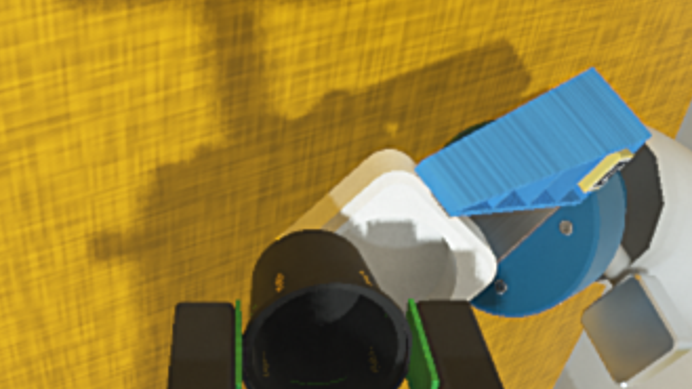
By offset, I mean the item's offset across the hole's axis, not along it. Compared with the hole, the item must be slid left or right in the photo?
Right

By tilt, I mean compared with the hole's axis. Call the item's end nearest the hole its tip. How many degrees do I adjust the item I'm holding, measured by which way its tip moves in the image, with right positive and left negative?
3°

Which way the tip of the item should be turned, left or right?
It should be turned to the right.

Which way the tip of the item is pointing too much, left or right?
It points too much to the left.

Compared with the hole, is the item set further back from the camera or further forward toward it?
Further forward

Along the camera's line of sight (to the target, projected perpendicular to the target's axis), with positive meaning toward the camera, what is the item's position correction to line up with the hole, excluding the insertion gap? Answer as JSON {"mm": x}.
{"mm": -28.0}
